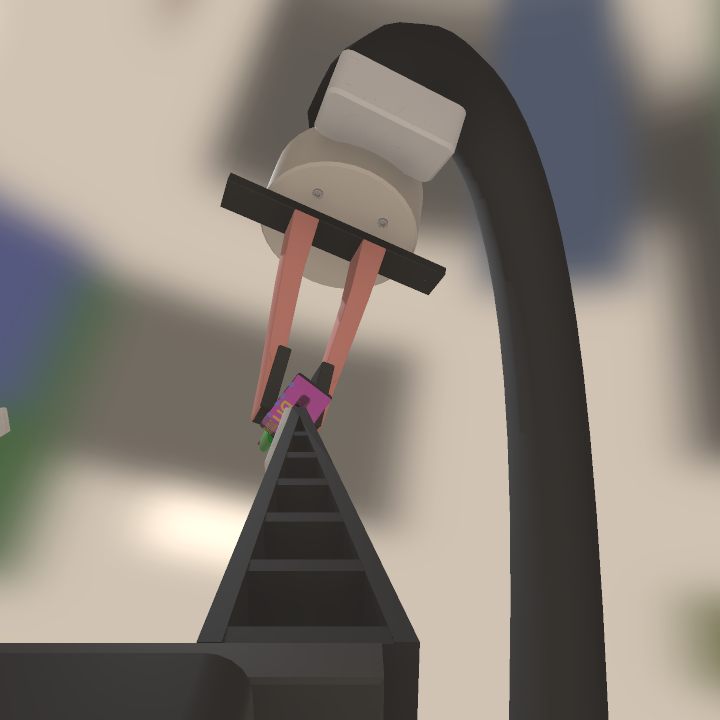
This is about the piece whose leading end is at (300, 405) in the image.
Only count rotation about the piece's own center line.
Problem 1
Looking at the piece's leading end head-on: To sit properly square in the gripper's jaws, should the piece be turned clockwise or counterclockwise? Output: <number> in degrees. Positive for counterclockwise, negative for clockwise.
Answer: +18
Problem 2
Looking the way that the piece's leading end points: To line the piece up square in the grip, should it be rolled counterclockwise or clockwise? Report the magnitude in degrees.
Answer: 18° clockwise
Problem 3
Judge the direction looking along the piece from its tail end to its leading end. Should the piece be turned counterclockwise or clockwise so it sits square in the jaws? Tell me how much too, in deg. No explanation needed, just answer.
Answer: 18° clockwise
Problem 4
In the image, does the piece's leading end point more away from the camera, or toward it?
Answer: toward
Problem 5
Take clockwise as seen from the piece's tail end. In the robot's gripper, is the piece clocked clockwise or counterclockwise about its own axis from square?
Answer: counterclockwise
